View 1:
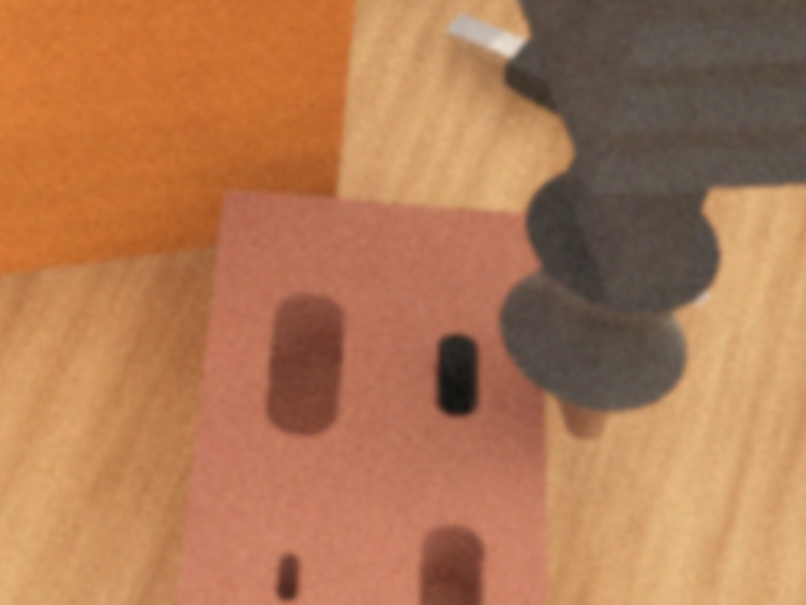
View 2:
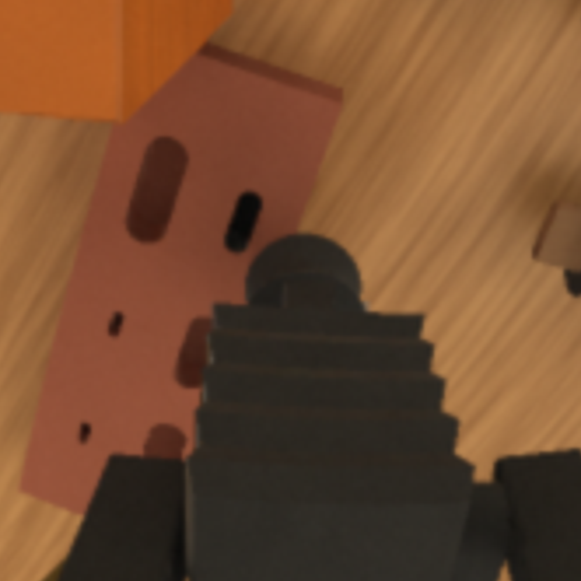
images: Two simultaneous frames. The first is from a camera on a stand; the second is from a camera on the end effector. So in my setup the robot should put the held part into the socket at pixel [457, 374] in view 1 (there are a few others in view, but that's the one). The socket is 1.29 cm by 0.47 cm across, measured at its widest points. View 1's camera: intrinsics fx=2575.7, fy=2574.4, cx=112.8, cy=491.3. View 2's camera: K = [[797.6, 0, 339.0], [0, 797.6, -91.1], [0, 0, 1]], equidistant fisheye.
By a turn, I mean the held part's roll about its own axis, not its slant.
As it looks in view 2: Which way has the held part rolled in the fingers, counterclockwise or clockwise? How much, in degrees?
clockwise, 5.8°
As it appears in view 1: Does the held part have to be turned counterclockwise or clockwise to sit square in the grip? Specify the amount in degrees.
counterclockwise, 5.8°
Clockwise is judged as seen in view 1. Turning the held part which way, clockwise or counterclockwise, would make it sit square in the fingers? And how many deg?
counterclockwise, 5.8°
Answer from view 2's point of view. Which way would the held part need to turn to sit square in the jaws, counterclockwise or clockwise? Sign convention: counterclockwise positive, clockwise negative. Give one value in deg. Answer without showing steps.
5.8
